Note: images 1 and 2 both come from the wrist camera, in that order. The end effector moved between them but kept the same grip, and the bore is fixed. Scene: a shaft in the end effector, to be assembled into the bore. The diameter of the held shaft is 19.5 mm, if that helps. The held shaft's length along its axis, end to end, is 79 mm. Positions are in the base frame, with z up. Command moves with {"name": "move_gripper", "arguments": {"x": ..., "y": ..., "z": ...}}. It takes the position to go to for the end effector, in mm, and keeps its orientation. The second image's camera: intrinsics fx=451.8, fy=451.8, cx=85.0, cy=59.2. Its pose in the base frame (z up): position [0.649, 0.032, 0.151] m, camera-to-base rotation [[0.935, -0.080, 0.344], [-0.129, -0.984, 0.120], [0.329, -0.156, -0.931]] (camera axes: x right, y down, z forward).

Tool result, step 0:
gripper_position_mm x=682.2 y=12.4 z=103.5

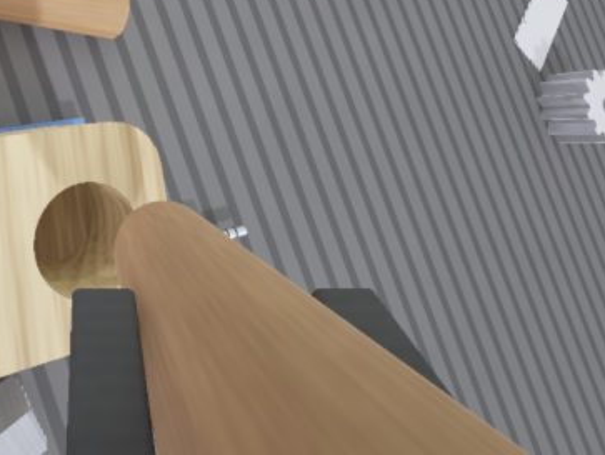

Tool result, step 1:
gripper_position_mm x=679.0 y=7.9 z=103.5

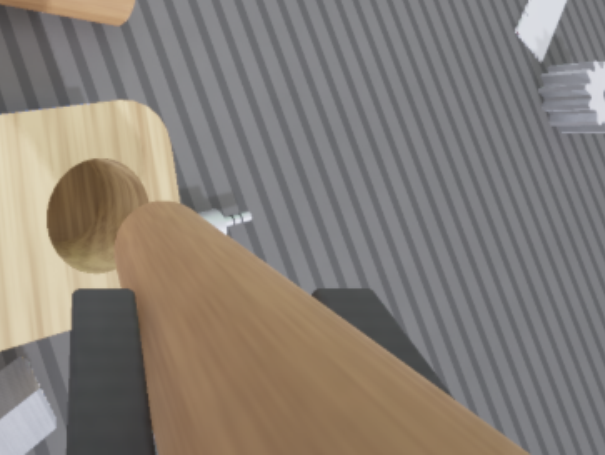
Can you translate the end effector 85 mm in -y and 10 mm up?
{"name": "move_gripper", "arguments": {"x": 679.0, "y": -77.1, "z": 113.5}}
